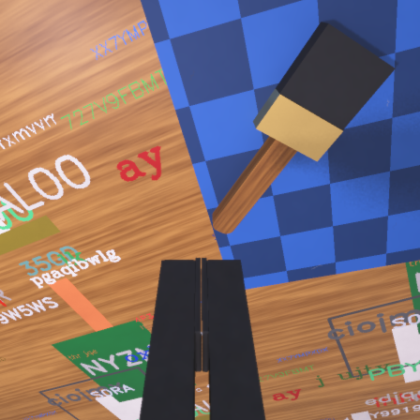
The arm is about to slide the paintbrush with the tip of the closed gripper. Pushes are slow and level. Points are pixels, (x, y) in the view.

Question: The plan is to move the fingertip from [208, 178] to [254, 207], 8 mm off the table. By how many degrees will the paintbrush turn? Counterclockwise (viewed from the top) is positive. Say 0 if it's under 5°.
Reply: 22
